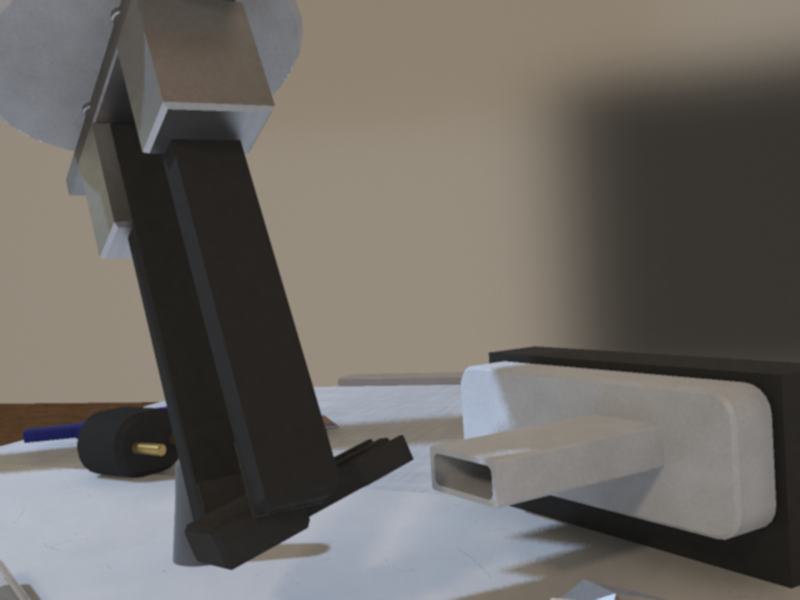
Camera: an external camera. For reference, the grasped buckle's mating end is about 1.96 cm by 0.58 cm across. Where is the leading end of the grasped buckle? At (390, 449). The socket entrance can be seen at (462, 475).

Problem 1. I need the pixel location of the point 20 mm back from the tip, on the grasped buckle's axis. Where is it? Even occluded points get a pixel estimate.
(312, 490)
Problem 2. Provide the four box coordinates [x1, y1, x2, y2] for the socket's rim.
[433, 452, 493, 501]
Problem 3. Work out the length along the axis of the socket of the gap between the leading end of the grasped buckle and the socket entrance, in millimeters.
12.6
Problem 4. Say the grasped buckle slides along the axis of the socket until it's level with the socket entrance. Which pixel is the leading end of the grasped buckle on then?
(438, 439)
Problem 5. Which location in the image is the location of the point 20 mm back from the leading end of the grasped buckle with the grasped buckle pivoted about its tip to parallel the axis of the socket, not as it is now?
(308, 464)
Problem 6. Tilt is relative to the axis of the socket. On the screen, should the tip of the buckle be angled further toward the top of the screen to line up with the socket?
No
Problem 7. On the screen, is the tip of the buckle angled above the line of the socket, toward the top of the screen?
Yes
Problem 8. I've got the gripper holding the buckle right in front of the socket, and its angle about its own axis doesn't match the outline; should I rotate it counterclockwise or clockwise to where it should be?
Rotate it 11.7° clockwise.
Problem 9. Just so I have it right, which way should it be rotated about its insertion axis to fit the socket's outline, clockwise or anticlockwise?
Clockwise
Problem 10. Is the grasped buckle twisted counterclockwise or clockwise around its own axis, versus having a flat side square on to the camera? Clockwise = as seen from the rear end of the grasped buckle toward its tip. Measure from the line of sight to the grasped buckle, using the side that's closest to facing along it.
clockwise
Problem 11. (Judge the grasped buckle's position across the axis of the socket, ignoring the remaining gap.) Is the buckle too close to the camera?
No.
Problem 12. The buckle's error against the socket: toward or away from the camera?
Away
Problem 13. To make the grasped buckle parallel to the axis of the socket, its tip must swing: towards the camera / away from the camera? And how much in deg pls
5.7 degrees away
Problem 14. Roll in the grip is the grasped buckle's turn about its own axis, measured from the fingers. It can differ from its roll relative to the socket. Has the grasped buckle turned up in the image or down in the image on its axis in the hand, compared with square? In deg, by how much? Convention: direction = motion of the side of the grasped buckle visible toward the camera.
14.5 degrees down
